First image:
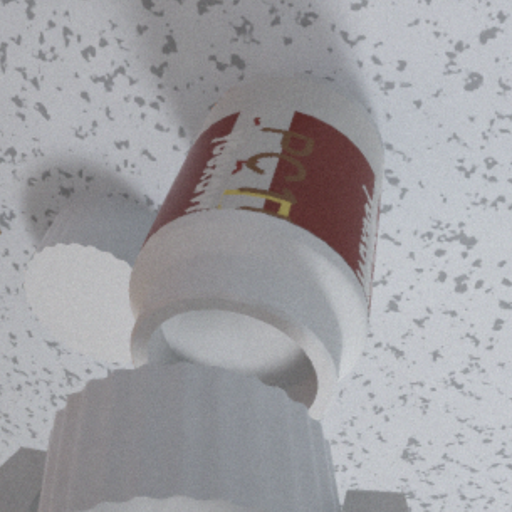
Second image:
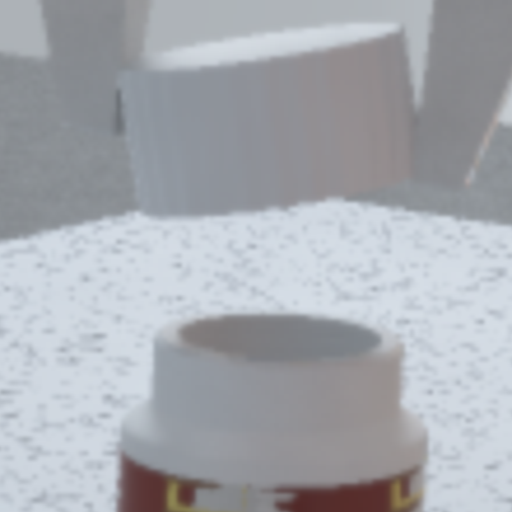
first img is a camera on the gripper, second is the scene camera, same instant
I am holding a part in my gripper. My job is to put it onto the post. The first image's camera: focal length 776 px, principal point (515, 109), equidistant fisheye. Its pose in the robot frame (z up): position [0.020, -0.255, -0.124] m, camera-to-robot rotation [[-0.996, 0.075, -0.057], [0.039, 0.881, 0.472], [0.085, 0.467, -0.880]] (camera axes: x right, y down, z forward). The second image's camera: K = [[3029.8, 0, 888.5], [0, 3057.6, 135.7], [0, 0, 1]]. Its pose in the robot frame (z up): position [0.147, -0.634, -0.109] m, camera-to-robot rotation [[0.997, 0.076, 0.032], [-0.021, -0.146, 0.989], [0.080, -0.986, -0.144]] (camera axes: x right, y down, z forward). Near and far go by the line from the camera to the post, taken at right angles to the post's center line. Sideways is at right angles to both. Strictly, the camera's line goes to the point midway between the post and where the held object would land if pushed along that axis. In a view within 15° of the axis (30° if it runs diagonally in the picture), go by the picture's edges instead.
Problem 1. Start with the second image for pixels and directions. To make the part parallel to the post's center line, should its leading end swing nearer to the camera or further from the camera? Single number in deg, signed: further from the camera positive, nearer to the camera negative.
+2
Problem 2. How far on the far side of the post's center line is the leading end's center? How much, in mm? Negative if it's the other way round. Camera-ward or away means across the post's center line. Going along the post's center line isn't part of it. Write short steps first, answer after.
The second image: leading end at (283, 188), post at (280, 335)
The first image: leading end at (190, 461), post at (231, 374)
Let g be the gap along the axis, d the offset away from the second image's camera, and s the offset to the right in the second image
s ≈ -0.7 mm
In the second image it looks 22.9 mm out along the axis: 0.98 g + 0.22 d = 22.9
In the first image it looks -3.0 mm across the axis (right is positive): 0.57 d - 0.82 s = -3.0
Solving: g = 24.8 mm, d = -6.3 mm
=> -6.3
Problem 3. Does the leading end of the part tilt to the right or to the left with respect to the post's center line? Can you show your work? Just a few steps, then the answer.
Leading end at (283, 188)
20 mm back along its center line: (264, 62)
If it were straight, that would be at (290, 62)
The difference has a component of 26.1 px to the left
At about 6.5 px/mm, that's 26.1 / 6.5 = 4.0 mm
Its rear end leans asin(4.0 / 20) = 12° that way, so its leading end points to the right
=> right
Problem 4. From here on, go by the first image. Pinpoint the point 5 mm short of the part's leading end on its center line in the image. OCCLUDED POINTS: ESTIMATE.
(190, 486)
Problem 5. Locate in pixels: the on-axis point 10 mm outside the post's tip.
(220, 415)
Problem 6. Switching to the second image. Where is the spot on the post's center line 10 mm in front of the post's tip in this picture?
(283, 274)
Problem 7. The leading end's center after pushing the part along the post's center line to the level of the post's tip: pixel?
(275, 344)
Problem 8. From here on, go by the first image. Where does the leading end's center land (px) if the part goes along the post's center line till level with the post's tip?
(220, 350)
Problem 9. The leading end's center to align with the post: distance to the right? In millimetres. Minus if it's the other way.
+3.1
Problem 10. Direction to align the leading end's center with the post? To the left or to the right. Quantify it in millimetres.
3.1 mm right
